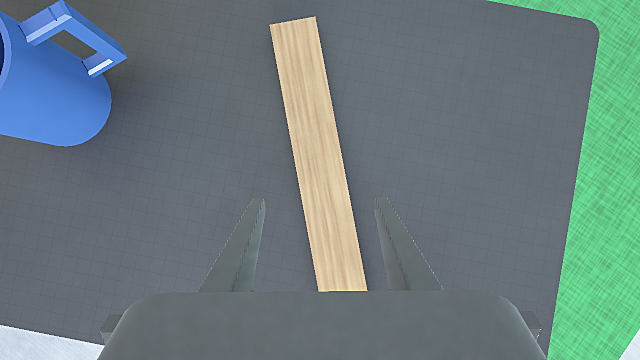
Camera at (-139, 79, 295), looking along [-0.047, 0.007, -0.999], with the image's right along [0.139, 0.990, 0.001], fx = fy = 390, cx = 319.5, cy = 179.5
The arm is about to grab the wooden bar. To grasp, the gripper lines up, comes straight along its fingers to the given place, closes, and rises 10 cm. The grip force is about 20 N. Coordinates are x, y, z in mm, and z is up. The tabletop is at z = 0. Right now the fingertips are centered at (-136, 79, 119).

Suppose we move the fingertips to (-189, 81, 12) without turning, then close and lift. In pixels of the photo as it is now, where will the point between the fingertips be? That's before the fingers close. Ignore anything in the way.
(311, 129)

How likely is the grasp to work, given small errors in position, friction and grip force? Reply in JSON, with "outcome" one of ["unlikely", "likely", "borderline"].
{"outcome": "borderline"}

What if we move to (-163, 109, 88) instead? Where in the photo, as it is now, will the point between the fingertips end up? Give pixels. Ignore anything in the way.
(367, 145)

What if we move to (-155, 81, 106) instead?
(318, 164)

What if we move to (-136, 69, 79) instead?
(301, 205)

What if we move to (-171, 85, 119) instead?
(321, 125)

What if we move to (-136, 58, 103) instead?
(278, 209)

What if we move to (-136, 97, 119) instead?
(360, 198)

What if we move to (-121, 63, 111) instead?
(291, 240)

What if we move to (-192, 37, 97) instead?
(223, 106)
